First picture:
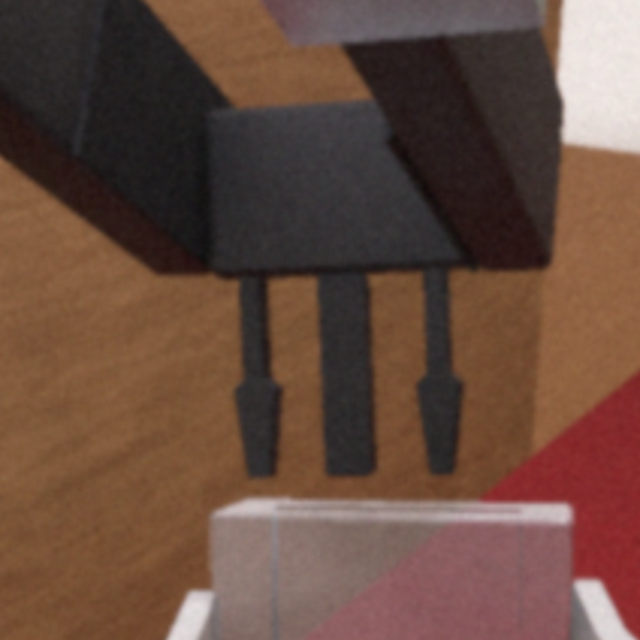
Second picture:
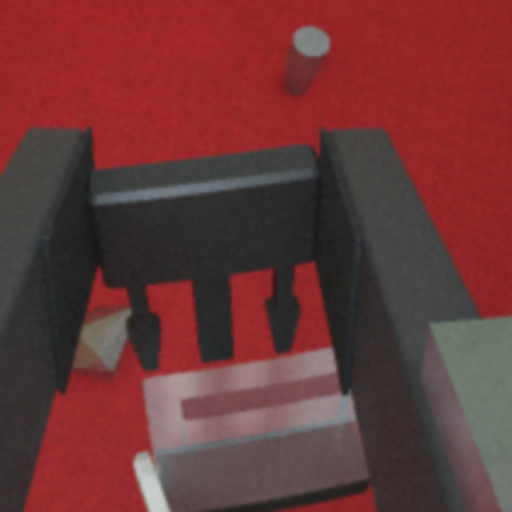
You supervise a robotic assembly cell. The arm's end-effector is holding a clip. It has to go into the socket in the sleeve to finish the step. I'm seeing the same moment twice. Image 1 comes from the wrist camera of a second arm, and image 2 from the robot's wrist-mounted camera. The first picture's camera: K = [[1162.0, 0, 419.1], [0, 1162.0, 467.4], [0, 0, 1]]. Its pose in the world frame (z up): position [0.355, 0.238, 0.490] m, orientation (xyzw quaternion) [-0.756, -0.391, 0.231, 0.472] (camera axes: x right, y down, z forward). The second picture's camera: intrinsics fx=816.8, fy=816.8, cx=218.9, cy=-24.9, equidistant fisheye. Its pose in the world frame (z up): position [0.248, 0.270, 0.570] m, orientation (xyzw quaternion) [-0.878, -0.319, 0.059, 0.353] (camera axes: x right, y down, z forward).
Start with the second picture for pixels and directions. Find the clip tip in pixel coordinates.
x=216, y=353
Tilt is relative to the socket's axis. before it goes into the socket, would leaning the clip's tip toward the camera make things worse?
no
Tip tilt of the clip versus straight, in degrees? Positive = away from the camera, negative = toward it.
+2°
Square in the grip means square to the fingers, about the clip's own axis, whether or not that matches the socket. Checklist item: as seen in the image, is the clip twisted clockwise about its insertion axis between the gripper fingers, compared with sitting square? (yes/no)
No
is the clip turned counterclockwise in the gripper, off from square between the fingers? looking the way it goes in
yes
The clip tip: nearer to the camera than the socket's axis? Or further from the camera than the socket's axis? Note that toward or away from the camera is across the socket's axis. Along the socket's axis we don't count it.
further
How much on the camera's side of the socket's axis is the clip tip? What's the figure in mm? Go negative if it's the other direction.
-8
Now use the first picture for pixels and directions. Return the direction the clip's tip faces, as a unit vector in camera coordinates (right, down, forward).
[0.03, 0.99, 0.10]
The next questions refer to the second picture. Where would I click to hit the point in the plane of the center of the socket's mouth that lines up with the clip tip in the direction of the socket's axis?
x=216, y=363
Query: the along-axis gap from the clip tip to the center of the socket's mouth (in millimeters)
3
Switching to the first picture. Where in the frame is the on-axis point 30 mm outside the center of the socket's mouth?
x=397, y=267
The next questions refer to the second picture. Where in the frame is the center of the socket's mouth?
x=266, y=396
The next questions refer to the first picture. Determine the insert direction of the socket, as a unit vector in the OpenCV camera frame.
[0.00, 1.00, 0.08]
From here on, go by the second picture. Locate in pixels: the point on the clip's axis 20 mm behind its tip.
x=211, y=288
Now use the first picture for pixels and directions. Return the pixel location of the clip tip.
x=351, y=475
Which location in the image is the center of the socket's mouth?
x=396, y=509
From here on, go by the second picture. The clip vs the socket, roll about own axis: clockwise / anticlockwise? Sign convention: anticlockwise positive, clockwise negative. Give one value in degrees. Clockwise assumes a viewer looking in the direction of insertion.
-2
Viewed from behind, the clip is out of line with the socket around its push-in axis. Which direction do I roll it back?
Counterclockwise
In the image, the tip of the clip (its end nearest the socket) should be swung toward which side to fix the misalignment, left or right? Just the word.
left
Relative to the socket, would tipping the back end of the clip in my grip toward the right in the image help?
Yes
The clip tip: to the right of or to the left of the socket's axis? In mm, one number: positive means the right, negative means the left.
-9
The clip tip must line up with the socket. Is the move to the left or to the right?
right
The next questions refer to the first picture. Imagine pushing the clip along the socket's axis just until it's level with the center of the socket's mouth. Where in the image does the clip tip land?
x=351, y=500
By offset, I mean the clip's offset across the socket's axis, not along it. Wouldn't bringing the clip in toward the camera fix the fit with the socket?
Yes
